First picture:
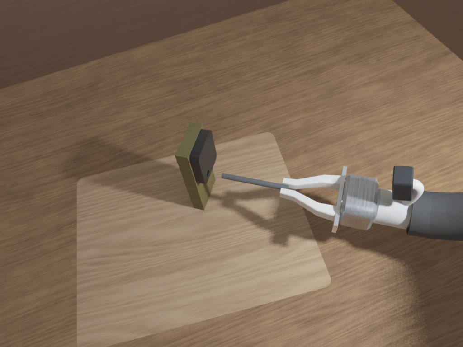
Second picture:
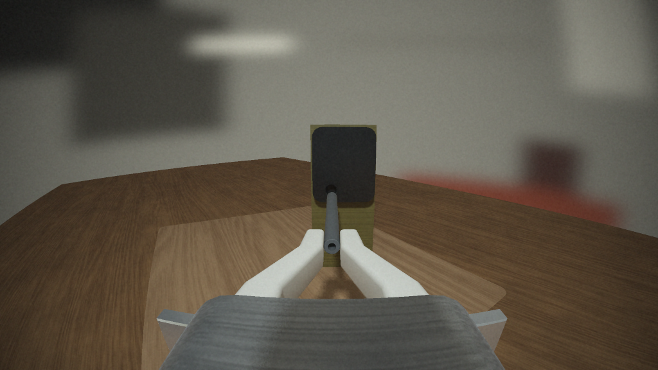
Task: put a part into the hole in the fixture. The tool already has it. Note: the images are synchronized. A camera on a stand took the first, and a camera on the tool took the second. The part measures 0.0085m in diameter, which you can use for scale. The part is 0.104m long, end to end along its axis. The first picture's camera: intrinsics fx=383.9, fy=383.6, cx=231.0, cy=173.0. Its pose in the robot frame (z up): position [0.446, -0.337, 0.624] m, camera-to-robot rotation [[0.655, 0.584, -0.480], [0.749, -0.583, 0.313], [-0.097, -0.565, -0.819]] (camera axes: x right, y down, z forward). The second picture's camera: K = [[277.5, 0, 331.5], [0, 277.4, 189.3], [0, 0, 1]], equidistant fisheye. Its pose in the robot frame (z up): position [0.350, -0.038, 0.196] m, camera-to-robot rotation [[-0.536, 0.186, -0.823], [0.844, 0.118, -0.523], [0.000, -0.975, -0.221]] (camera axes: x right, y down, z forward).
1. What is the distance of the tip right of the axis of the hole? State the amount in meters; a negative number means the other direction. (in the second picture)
0.0007
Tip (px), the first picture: (222, 175)
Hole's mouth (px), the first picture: (208, 173)
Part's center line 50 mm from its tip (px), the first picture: (253, 181)
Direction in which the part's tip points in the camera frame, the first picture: [-0.95, -0.18, 0.24]
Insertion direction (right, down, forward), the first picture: [-0.95, -0.18, 0.24]
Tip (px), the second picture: (331, 196)
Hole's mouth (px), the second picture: (331, 190)
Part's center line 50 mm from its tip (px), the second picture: (331, 214)
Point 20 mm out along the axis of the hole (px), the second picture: (331, 195)
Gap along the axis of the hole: 0.0226 m
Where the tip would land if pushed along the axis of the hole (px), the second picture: (331, 191)
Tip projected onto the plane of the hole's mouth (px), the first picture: (208, 173)
